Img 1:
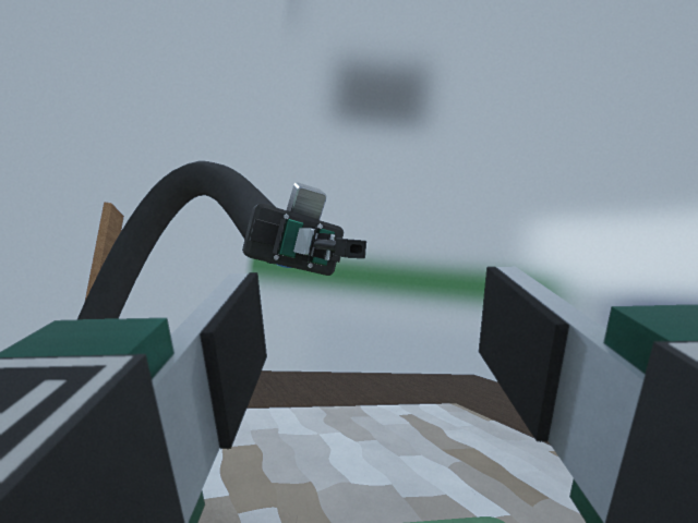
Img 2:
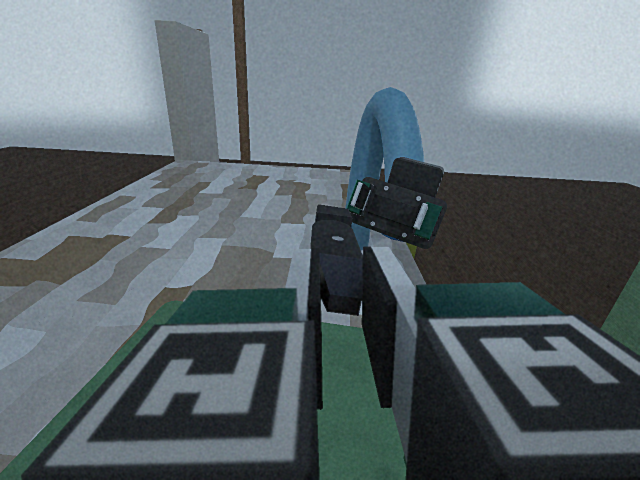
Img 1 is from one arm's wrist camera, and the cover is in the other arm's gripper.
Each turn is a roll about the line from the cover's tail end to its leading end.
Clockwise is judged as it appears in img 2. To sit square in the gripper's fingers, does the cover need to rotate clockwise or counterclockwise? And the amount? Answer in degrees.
10° counterclockwise

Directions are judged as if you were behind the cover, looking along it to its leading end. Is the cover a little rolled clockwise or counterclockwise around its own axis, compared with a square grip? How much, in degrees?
10° clockwise

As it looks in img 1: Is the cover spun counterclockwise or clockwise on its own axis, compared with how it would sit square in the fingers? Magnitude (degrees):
10° counterclockwise
